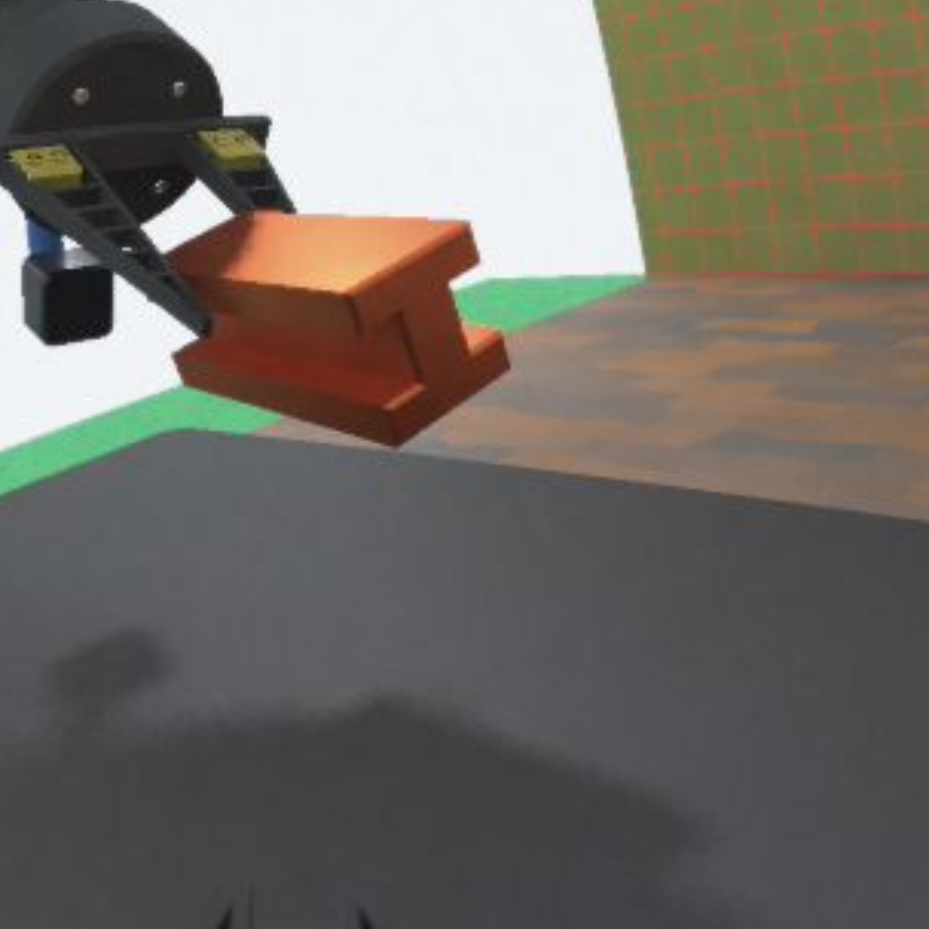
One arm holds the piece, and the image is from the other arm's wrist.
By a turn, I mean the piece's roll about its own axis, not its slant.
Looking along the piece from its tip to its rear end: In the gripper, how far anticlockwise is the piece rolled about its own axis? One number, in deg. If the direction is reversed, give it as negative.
+18

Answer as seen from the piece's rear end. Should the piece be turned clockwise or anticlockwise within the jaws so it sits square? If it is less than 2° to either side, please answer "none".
anticlockwise

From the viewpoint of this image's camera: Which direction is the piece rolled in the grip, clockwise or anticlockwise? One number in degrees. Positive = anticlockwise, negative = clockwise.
+18

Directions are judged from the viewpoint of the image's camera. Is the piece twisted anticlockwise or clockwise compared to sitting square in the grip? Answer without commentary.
anticlockwise
